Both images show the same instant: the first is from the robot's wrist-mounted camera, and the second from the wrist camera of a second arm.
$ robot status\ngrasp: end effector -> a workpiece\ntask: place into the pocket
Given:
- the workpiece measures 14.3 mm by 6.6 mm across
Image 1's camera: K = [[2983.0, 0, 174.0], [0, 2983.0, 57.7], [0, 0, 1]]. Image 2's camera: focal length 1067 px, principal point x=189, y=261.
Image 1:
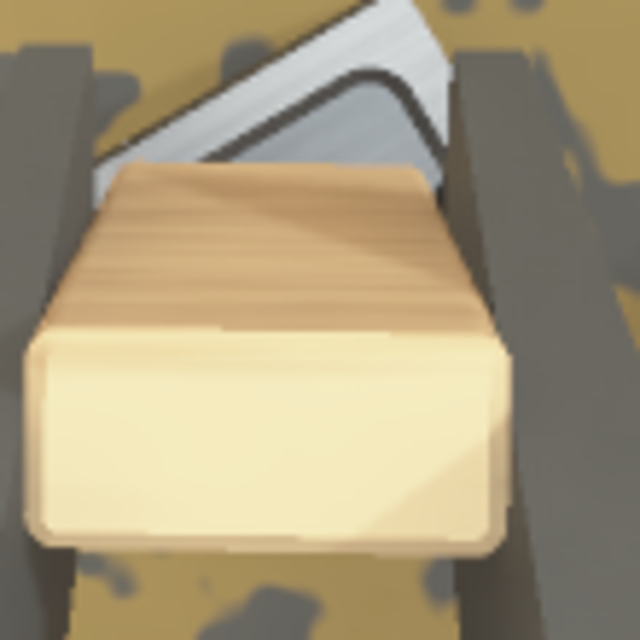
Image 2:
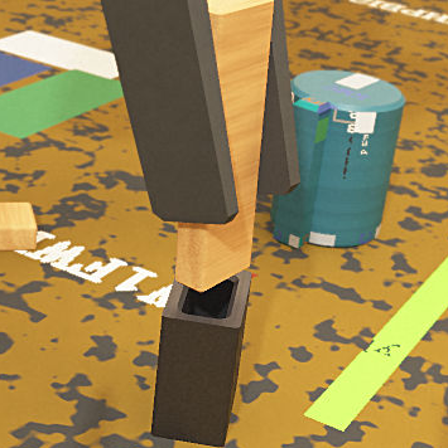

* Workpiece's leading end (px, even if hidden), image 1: x=269, y=233
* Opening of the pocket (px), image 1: x=281, y=228
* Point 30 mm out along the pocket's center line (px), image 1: x=258, y=307
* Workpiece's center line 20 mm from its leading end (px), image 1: x=268, y=297
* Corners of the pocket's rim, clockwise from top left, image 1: x=97, y=239, x=381, y=72, x=467, y=216, x=182, y=382
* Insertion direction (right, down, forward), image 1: [0.06, -0.04, 1.00]
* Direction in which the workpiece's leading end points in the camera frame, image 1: [0.03, -0.07, 1.00]
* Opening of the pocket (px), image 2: x=208, y=292
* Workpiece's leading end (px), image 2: x=212, y=274
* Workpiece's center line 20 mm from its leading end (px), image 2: x=220, y=172
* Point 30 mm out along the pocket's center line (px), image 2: x=227, y=137
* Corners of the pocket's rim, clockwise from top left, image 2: x=193, y=269, x=235, y=276, x=225, y=317, x=180, y=310
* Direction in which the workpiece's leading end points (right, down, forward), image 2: [-0.05, 0.88, 0.47]
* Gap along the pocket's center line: 3.6 mm
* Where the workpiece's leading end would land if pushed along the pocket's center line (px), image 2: x=210, y=292
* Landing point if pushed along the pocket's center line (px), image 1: x=271, y=226
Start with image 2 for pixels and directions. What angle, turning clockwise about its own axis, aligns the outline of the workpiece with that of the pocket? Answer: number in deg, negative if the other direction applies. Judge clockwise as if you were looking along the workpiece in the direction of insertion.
-32
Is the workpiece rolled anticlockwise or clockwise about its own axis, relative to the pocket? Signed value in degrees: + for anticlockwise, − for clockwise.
-32
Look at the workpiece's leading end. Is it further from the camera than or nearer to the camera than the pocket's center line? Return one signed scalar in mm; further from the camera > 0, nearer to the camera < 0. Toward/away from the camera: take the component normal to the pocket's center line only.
0.3
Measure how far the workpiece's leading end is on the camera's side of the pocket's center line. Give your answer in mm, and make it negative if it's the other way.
-0.3
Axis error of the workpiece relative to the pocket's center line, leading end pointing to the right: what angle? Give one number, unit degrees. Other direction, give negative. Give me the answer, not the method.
2
